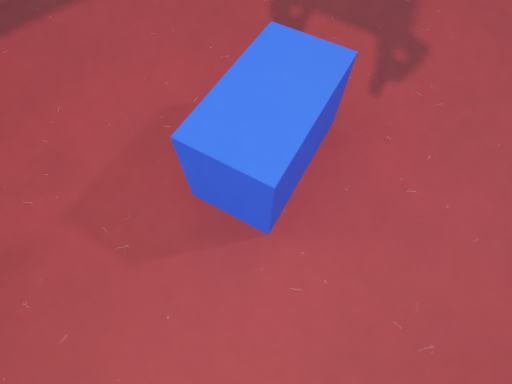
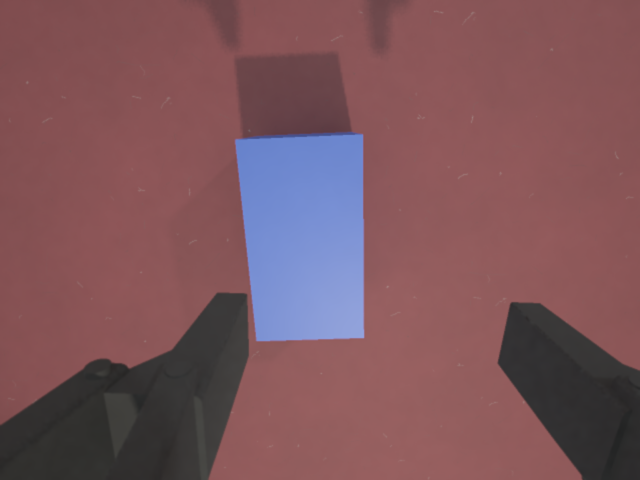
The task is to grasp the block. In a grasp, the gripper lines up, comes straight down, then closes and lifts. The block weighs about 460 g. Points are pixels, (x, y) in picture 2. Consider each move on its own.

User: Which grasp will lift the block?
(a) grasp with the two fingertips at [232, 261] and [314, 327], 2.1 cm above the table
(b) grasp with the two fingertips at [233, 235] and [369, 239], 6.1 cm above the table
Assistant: (b)

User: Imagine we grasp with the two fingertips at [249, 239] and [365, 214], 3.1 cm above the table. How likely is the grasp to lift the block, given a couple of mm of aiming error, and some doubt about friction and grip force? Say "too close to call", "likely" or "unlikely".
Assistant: likely

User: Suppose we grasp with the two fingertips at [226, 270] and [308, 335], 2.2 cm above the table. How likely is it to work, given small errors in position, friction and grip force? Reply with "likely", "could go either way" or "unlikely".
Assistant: unlikely
